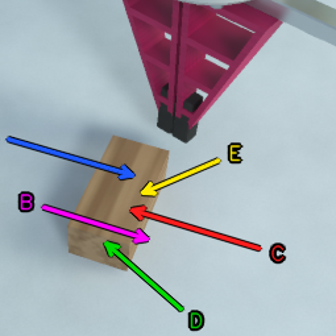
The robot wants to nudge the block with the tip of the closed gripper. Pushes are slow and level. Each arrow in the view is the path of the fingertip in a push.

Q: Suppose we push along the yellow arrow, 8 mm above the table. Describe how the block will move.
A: It slides, and turns counterclockwise by about 15° (seen from above).
